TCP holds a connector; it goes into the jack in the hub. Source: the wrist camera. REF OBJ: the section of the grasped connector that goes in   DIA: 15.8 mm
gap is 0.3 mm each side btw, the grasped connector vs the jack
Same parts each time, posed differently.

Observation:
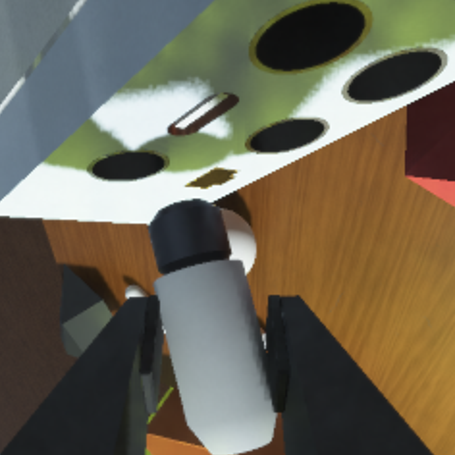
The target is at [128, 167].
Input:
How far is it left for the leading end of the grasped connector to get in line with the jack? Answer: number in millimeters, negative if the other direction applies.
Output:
10
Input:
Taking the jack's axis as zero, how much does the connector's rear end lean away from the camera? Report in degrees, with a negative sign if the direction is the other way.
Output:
-1
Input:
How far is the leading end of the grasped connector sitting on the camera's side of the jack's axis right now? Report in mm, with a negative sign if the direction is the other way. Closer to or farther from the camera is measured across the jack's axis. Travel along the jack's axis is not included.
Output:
8
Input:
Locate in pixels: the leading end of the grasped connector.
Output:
[181, 209]
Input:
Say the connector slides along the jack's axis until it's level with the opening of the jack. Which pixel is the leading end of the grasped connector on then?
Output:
[172, 147]
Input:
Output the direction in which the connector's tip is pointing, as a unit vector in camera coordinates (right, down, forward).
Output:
[-0.24, -0.97, 0.07]
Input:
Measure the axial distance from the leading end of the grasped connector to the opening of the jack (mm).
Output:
13

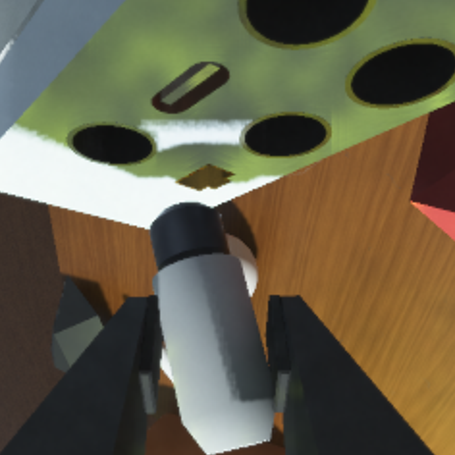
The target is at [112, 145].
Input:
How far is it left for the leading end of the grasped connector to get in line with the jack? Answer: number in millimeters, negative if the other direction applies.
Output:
15
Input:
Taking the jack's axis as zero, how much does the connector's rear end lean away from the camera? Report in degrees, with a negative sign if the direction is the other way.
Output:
-8
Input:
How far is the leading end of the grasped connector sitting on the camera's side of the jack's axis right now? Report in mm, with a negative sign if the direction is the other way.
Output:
-5
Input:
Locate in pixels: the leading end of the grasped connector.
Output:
[182, 214]
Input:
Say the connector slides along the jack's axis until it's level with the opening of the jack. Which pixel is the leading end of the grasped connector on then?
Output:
[182, 160]
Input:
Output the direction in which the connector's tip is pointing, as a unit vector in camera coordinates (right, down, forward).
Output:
[-0.23, -0.94, 0.25]
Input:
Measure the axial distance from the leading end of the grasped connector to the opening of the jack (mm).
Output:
13

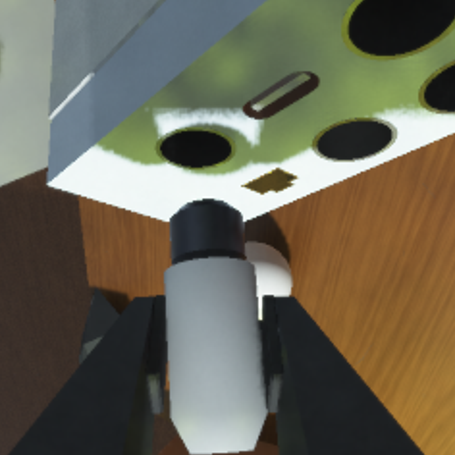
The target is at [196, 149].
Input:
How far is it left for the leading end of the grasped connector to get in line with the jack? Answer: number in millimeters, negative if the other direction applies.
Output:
2
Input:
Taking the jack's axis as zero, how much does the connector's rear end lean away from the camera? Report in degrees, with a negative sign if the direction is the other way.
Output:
0
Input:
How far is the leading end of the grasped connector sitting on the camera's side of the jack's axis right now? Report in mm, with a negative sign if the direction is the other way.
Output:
4
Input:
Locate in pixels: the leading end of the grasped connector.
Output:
[205, 210]
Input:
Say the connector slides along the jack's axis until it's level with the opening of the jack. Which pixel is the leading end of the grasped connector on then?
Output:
[205, 139]
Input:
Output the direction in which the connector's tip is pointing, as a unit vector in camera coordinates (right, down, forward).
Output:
[-0.07, -0.98, 0.20]
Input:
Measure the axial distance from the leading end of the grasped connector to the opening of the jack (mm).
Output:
17

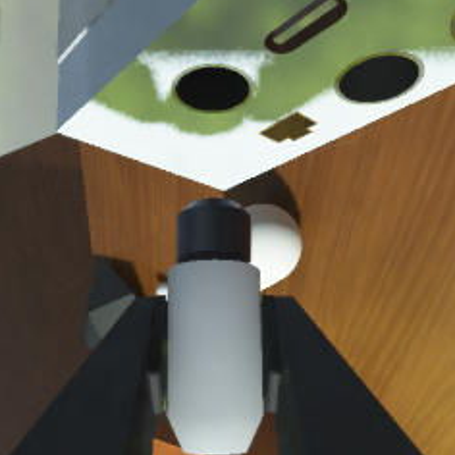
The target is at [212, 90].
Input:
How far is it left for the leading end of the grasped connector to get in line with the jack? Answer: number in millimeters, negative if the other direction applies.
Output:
0
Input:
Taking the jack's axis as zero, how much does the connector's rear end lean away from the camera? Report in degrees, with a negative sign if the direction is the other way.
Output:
0
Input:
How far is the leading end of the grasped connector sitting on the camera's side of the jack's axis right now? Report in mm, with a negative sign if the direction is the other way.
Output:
0
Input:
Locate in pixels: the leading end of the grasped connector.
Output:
[213, 208]
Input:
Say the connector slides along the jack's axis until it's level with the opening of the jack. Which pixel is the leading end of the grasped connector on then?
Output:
[212, 91]
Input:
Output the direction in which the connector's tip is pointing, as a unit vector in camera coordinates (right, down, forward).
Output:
[-0.01, -0.99, 0.15]
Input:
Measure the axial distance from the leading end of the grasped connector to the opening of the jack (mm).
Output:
27

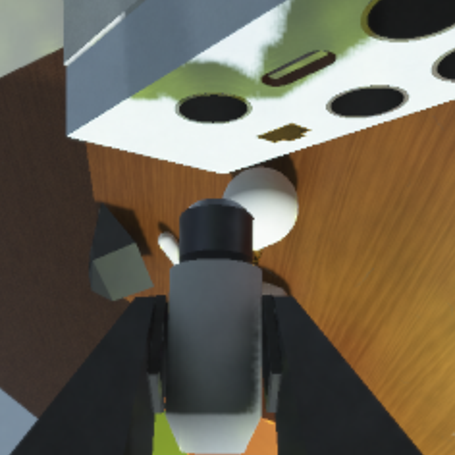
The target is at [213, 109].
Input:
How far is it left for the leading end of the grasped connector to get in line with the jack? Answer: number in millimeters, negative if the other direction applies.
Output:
1
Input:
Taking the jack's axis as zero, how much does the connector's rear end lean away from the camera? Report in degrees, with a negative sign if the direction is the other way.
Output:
-10
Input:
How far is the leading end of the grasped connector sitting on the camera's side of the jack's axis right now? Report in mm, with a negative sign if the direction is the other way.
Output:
12
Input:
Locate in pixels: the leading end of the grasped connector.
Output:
[217, 208]
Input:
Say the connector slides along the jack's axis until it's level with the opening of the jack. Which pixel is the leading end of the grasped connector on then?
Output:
[216, 85]
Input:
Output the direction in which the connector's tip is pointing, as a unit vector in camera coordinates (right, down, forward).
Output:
[0.02, -0.99, 0.17]
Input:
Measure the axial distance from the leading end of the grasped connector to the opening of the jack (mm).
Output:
26

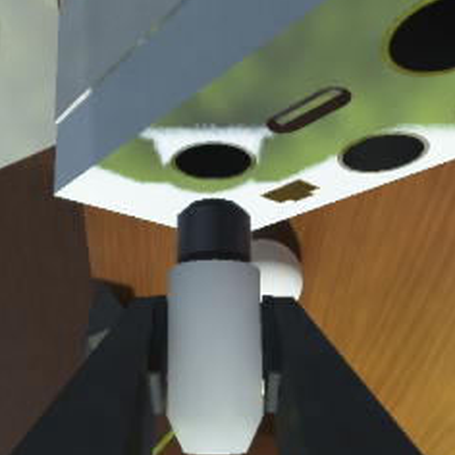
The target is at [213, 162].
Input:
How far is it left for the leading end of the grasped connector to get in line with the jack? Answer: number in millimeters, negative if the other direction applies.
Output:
0
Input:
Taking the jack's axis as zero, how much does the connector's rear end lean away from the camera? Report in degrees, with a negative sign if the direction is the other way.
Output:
0
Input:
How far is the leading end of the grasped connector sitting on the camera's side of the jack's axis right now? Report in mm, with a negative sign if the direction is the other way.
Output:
0
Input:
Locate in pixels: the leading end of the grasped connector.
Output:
[213, 208]
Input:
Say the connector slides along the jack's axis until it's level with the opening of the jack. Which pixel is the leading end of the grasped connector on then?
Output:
[213, 162]
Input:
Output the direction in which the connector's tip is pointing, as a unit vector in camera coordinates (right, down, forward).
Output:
[-0.01, -0.99, 0.15]
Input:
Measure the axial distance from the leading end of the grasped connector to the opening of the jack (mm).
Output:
10
